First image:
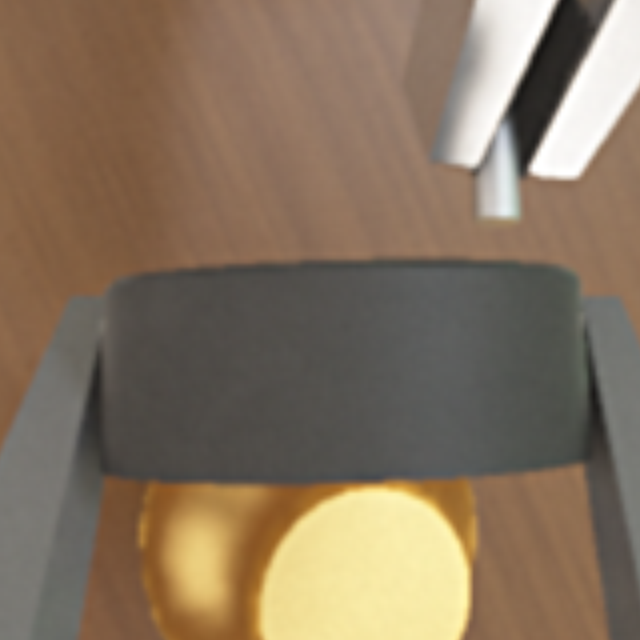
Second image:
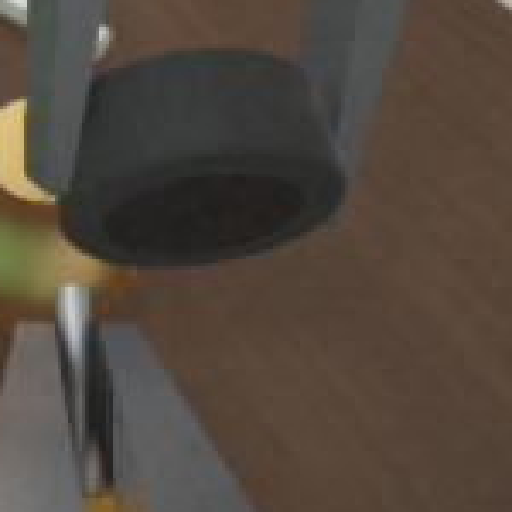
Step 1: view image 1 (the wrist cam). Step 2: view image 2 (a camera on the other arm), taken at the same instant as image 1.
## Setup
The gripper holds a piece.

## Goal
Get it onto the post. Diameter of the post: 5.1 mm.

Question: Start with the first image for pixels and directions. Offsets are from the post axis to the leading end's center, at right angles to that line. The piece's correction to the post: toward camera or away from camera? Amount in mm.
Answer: Away from camera, 15.1 mm.
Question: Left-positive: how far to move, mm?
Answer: -15.6 mm
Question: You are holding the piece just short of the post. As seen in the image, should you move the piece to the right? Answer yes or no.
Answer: Yes
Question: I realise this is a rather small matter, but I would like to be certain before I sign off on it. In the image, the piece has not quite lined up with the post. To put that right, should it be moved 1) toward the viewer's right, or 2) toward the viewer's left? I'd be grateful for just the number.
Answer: 1
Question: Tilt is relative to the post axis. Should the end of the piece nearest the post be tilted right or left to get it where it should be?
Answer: right
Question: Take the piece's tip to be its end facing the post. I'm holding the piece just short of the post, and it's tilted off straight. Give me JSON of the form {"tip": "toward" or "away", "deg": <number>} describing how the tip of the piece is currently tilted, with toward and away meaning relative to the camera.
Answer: {"tip": "toward", "deg": 6.2}
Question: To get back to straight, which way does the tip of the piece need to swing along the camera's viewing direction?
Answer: Away from the camera
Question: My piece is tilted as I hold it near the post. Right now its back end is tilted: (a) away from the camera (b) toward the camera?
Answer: a
